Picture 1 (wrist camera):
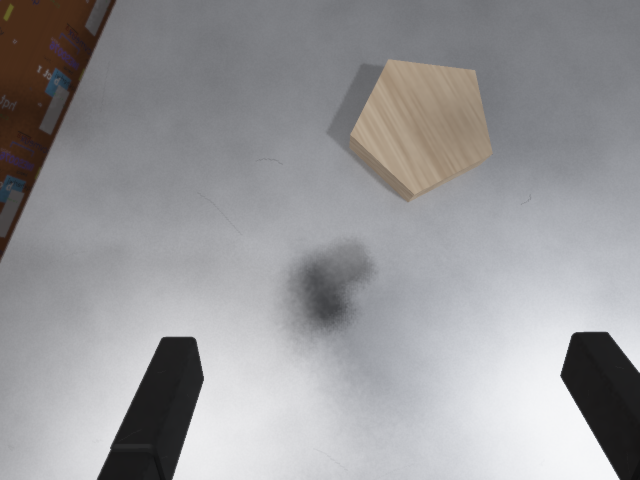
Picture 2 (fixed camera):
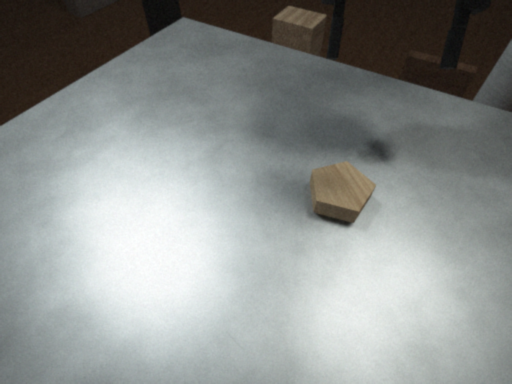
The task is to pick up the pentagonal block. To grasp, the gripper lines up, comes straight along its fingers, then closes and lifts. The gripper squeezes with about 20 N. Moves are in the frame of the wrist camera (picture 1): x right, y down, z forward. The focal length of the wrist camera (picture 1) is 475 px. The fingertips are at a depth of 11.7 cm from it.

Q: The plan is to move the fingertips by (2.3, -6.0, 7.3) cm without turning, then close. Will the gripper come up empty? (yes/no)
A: yes
